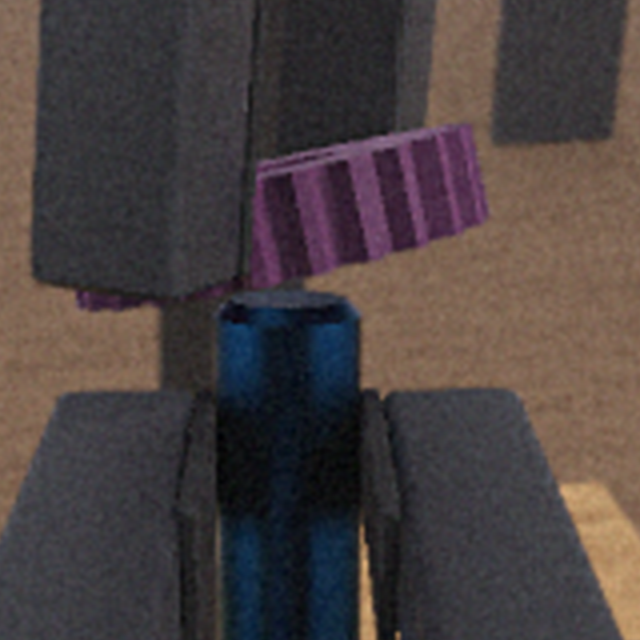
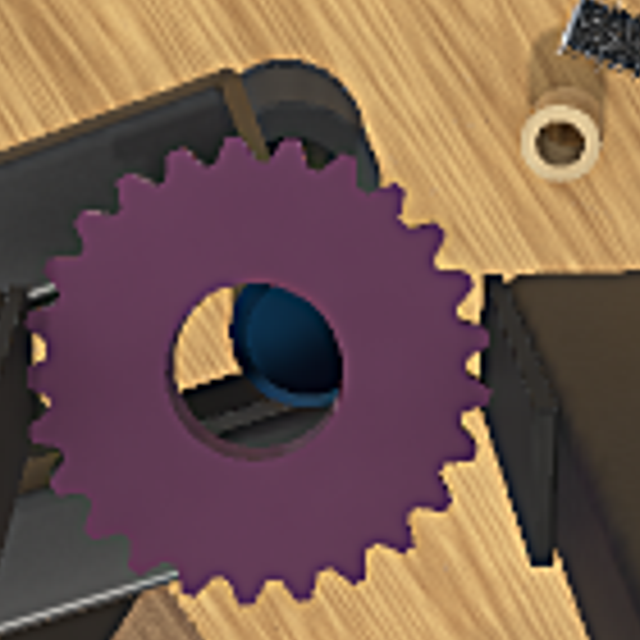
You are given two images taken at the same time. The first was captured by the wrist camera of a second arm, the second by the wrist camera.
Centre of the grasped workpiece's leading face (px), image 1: (282, 260)
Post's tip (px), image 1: (287, 298)
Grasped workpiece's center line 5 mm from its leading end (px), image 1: (270, 204)
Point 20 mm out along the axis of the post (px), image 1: (286, 75)
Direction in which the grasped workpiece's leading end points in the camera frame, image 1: [0.22, 0.96, 0.16]
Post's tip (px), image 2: (309, 336)
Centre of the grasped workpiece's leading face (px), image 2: (258, 363)
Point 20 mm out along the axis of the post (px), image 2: (318, 409)
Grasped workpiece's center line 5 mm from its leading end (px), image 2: (256, 368)
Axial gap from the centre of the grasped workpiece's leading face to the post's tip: 4.1 mm
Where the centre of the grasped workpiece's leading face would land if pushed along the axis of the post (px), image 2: (258, 349)
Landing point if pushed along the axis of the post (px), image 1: (283, 305)

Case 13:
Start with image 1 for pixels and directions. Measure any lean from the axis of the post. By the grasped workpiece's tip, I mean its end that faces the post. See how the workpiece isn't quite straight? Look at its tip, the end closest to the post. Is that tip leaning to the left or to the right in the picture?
Right

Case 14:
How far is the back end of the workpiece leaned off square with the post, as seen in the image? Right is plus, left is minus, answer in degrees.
-12°

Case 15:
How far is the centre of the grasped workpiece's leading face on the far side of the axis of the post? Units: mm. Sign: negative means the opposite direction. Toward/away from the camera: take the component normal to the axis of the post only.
-4.4

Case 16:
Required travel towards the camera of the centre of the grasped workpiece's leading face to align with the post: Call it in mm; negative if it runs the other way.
-4.4

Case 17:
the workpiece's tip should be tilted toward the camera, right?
no

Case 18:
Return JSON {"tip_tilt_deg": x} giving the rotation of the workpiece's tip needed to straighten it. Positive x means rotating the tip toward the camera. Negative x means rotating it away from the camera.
{"tip_tilt_deg": -2}

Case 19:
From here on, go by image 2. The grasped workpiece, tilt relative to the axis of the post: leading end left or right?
Right
